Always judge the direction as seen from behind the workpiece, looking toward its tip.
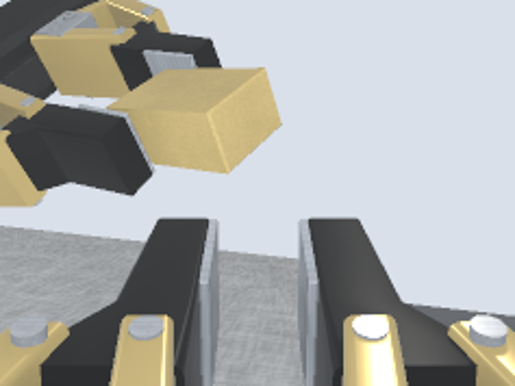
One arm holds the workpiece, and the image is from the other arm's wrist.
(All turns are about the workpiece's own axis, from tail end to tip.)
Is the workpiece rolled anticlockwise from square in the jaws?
yes
